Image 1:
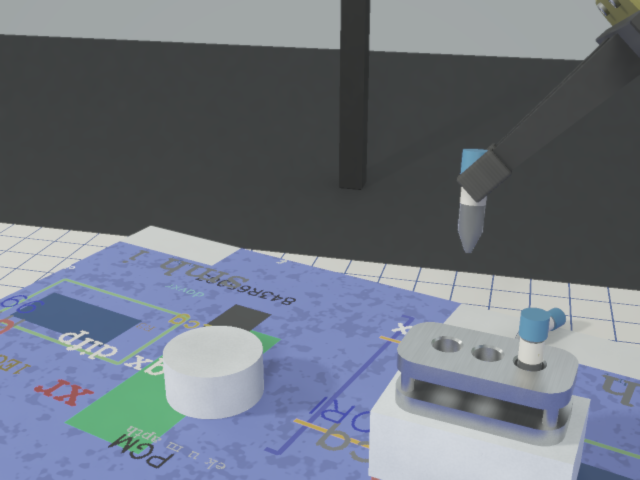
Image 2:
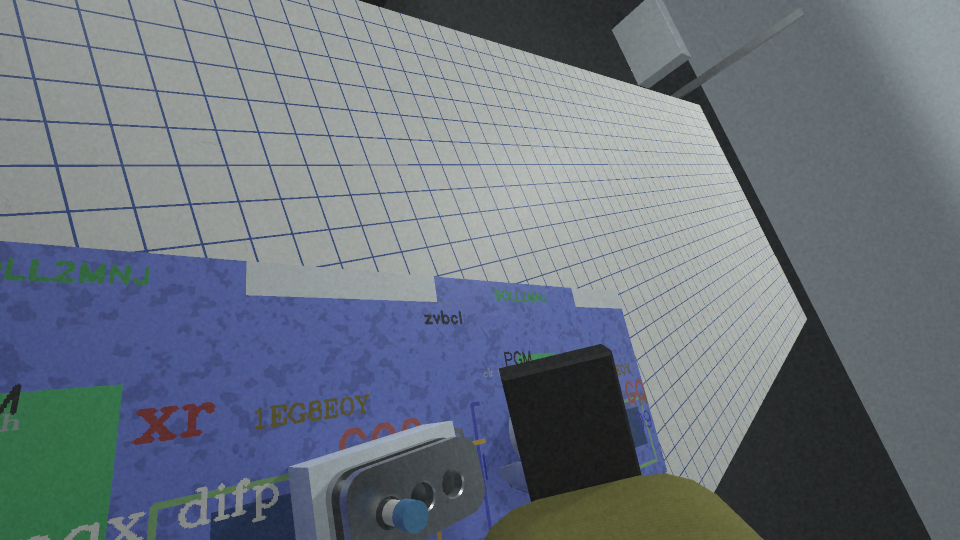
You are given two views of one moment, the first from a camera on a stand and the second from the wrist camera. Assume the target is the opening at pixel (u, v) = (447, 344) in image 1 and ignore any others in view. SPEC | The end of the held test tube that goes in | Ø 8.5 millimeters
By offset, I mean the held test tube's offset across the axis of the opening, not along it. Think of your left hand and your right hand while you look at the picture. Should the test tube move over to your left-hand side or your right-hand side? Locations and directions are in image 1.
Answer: It should move over to the left-hand side.

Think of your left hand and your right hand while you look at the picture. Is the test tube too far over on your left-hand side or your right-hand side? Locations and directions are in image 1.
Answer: It's too far over on the right-hand side.

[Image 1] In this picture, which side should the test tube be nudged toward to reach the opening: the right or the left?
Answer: It should be nudged toward the left.

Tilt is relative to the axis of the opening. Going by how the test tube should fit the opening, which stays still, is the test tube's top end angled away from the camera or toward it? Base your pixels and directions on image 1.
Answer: The top end is angled 11 degrees away from the camera.

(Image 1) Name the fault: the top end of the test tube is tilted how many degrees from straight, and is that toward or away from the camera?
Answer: 11 degrees away from the camera

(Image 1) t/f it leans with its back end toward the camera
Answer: false

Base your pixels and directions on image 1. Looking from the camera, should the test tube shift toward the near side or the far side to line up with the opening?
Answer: Far side
